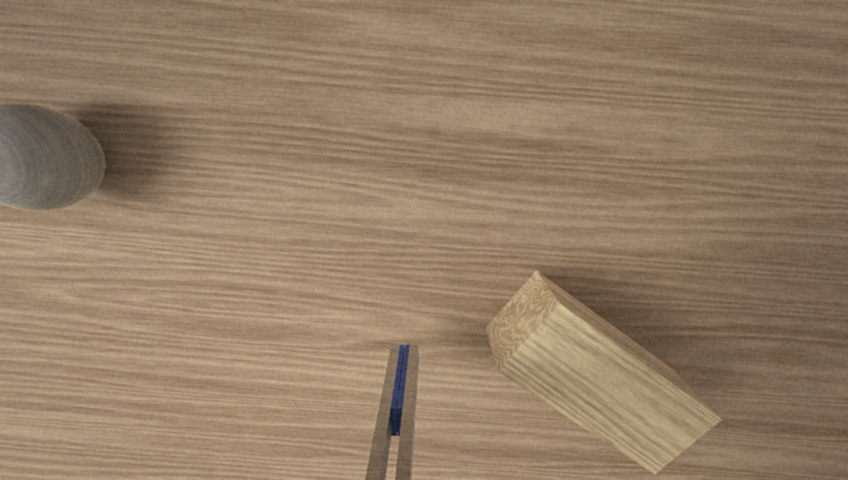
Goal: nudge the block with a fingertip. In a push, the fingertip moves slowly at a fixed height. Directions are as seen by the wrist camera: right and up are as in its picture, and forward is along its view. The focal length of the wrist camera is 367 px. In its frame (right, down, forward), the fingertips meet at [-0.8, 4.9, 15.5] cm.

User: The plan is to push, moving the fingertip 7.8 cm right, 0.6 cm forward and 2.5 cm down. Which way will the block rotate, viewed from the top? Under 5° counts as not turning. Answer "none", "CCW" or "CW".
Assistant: none

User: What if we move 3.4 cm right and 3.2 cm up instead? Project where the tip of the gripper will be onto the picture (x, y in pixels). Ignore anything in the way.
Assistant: [484, 281]

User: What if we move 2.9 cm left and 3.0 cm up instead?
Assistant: [336, 285]

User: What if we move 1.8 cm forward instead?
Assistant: [406, 344]

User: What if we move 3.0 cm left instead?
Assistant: [334, 356]
